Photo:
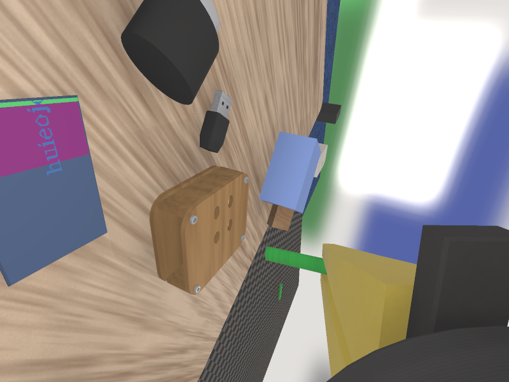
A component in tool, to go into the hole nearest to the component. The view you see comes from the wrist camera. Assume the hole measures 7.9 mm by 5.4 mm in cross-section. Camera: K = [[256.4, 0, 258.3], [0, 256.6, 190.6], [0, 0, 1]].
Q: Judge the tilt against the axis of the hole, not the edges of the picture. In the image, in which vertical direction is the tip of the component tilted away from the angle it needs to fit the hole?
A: Down
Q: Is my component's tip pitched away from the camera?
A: Yes.
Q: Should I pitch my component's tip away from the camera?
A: No.
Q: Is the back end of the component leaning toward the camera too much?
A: Yes
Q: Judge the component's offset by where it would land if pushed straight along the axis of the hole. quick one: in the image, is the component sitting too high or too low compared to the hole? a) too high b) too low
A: a
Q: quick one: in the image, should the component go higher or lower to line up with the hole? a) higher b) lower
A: b
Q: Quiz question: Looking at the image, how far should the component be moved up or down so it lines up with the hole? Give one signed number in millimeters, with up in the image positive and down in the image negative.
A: -2 mm
